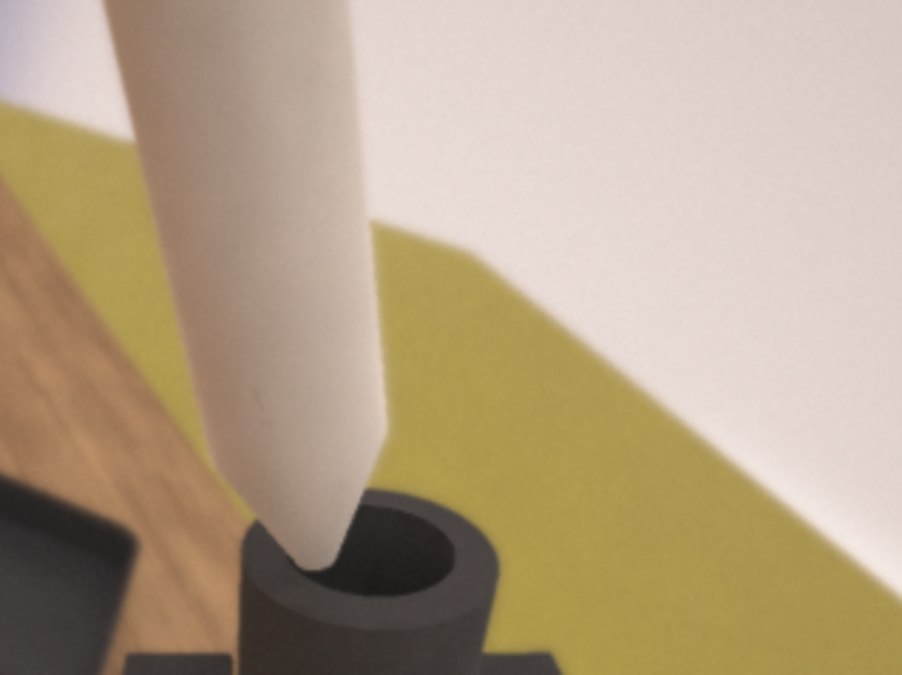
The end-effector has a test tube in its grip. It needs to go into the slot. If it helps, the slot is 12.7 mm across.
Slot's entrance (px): (369, 548)
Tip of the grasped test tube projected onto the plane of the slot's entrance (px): (315, 562)
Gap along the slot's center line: 0.5 mm
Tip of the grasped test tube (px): (315, 556)
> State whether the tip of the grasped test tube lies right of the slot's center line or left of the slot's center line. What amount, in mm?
3.8 mm left
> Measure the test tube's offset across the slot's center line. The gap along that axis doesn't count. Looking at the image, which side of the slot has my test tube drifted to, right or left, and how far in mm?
Left, 3.8 mm
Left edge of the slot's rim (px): (284, 540)
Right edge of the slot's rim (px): (455, 555)
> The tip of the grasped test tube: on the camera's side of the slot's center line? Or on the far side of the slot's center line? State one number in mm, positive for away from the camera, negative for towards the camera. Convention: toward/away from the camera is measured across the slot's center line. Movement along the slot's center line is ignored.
-2.6
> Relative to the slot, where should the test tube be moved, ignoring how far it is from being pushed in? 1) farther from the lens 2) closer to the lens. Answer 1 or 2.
1
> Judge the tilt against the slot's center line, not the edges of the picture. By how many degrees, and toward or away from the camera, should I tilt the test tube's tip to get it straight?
9 degrees, toward the camera.
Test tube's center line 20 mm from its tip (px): (275, 302)
